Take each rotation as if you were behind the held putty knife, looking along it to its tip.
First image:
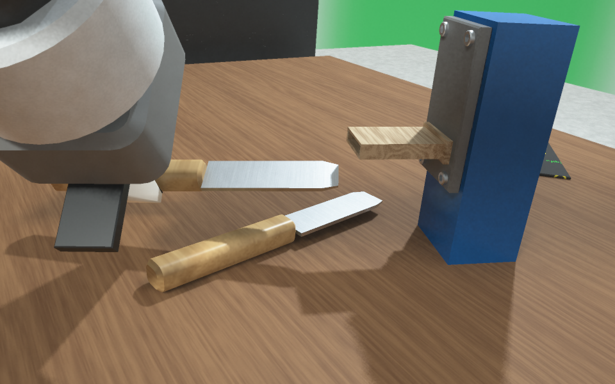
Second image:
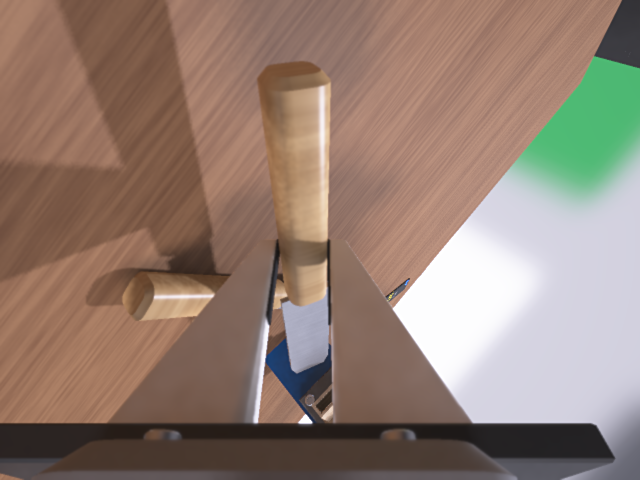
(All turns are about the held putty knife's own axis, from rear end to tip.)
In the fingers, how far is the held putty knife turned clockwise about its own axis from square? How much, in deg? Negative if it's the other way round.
-24
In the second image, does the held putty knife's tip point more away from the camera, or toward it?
away
